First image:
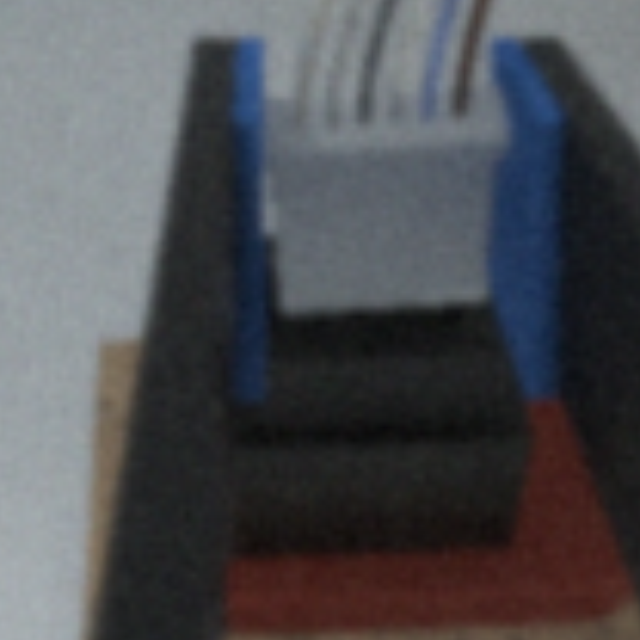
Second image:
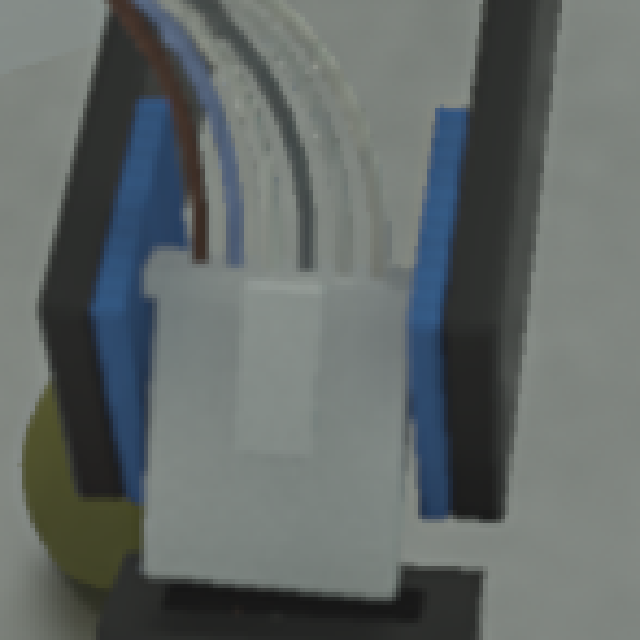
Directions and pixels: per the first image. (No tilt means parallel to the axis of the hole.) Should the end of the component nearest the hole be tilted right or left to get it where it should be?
left

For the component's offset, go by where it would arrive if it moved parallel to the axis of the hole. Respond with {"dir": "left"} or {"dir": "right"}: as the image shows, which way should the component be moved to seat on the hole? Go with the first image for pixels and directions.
{"dir": "left"}

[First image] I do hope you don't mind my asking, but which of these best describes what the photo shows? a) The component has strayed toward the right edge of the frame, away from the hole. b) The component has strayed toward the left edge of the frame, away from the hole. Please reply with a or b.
a

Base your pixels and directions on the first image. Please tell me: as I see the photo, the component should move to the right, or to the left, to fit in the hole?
To the left

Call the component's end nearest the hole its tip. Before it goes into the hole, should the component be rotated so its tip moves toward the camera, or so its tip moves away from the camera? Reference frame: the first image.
It should be rotated so its tip moves toward the camera.

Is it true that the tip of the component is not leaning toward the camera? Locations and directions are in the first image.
Yes

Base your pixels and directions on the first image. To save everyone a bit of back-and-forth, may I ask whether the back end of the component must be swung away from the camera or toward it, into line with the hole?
Away
